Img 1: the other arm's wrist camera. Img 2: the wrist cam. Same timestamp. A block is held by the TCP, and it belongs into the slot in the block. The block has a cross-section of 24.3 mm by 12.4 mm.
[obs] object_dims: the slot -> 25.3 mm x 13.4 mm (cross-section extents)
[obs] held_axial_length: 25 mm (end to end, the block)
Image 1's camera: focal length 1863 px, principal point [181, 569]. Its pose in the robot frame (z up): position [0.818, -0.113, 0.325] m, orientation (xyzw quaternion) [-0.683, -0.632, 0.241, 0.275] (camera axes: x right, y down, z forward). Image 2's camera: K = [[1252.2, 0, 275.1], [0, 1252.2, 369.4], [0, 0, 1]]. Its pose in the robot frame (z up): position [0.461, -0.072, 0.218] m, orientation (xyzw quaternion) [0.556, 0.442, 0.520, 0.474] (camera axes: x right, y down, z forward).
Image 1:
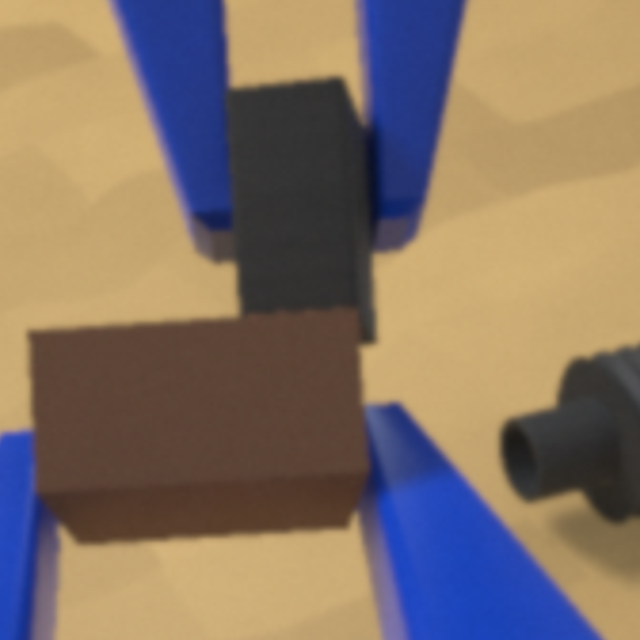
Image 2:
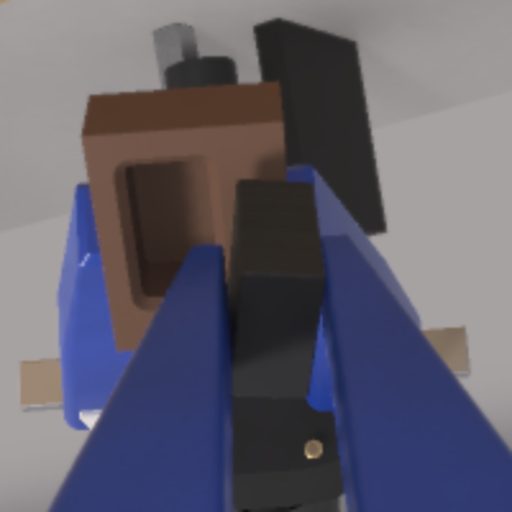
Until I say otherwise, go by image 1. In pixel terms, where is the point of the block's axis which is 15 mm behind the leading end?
[303, 198]
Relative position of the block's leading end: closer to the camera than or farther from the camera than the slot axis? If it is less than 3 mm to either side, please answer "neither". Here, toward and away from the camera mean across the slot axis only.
neither
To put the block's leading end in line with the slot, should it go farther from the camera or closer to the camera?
farther
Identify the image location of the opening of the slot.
[168, 371]
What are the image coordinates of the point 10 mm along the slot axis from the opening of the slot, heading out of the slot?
[162, 281]
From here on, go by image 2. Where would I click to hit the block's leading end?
[269, 242]
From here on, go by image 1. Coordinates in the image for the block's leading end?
[312, 337]
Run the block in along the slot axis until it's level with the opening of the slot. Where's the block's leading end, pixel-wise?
[313, 359]
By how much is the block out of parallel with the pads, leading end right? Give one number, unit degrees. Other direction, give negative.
0
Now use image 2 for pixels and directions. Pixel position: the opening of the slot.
[173, 236]
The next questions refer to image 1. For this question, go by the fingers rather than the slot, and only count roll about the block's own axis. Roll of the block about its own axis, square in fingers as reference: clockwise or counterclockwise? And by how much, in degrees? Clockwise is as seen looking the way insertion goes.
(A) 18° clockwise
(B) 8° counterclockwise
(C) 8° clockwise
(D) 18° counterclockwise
C
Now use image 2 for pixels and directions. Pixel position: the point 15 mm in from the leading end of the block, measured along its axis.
[273, 299]
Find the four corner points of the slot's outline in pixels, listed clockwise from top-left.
[123, 170], [206, 164], [220, 297], [142, 303]
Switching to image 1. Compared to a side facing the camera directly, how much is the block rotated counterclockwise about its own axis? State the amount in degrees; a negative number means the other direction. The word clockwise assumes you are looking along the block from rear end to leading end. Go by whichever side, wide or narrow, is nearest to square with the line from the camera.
-6
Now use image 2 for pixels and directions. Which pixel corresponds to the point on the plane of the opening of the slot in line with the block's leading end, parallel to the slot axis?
[268, 234]
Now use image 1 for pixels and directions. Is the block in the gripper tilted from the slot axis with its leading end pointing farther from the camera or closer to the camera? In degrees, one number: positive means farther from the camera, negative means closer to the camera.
+6
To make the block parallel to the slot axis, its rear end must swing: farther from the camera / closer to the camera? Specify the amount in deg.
6° farther
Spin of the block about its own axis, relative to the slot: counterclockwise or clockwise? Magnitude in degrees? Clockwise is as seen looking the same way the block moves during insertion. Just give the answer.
8° clockwise
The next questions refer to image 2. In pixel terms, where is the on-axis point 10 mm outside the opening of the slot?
[171, 267]
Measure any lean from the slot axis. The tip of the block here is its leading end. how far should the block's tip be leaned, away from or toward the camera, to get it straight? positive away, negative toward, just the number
+6°
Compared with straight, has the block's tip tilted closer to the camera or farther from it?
Closer to the camera.
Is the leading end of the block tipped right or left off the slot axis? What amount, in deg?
1° left
